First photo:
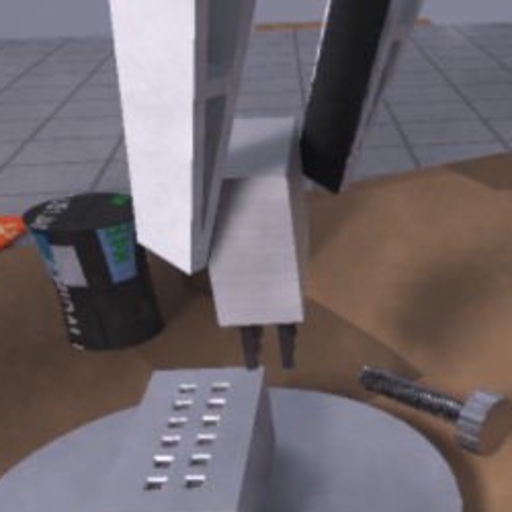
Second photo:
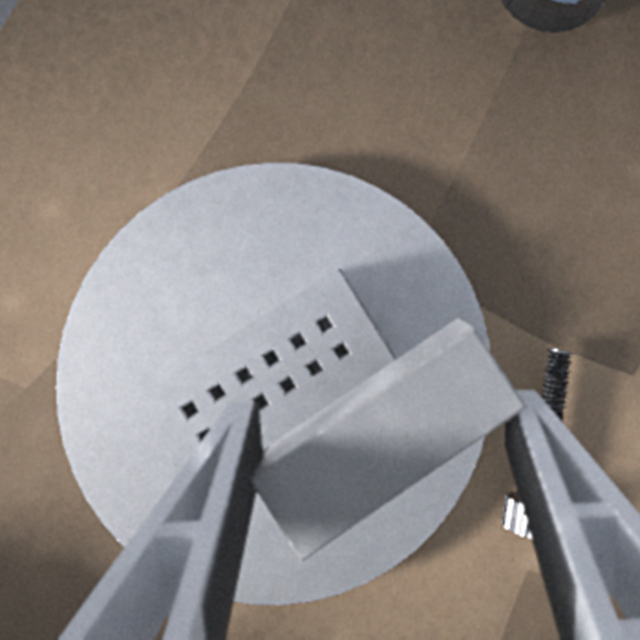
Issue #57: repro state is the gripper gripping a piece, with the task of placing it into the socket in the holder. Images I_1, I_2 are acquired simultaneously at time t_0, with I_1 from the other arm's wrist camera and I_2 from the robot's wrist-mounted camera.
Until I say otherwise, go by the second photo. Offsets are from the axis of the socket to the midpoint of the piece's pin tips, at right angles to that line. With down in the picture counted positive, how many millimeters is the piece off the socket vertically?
2 mm
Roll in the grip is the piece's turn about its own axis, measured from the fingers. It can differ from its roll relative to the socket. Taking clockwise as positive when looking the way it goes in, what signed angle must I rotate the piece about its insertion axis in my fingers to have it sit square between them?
31°
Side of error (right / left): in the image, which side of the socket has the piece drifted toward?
Right
